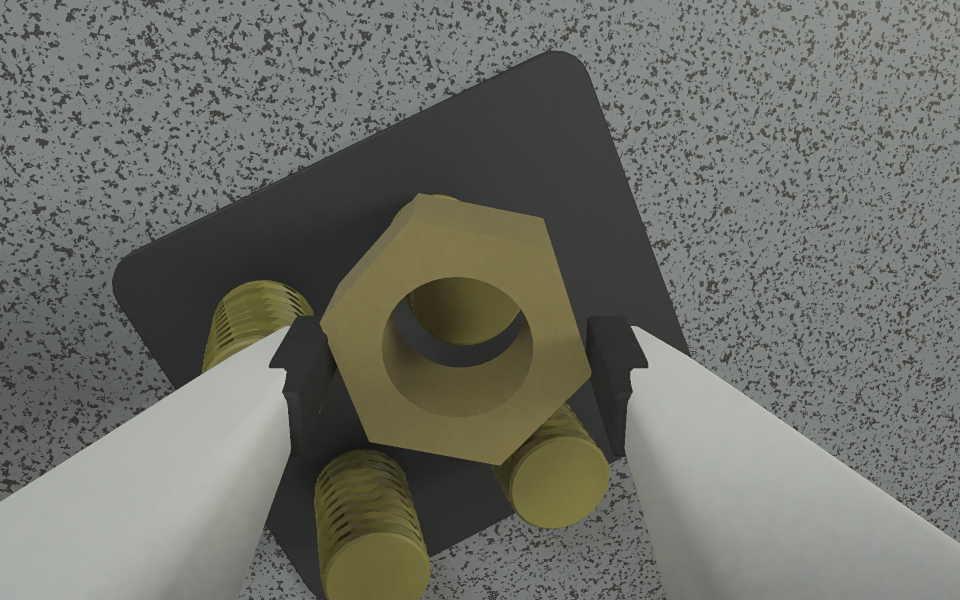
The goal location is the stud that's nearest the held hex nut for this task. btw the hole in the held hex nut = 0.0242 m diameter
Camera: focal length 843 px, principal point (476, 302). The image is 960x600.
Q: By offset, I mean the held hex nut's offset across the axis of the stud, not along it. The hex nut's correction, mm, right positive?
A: 4.0 mm
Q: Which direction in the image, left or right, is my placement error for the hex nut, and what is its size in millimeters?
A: Left, 4.0 mm
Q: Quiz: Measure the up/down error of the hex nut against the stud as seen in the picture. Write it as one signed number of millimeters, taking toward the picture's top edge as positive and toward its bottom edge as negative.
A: +0.7 mm
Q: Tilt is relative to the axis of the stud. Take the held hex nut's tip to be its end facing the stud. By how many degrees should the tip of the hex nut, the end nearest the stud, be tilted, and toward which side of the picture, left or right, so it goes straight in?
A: 13° to the left
